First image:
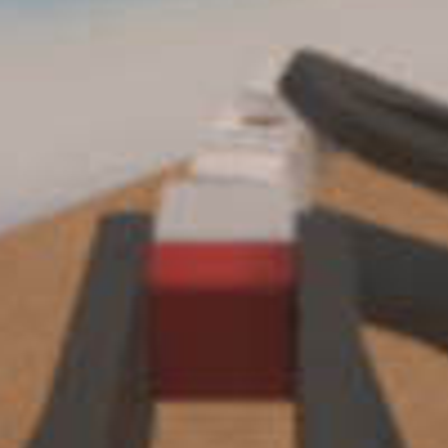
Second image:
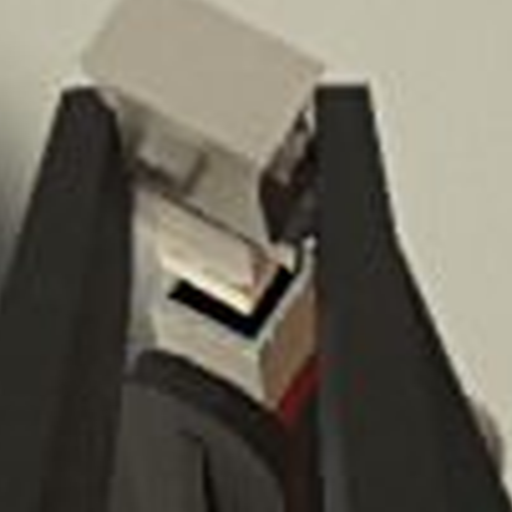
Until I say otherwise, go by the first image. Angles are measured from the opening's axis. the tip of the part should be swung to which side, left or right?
right
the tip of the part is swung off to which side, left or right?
left
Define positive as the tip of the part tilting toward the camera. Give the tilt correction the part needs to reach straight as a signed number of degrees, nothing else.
-7.4
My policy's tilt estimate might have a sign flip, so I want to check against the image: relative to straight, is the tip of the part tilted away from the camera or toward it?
The tip is tilted toward the camera.
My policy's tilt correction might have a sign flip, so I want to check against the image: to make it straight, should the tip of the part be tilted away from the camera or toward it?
The tip should be tilted away from the camera.
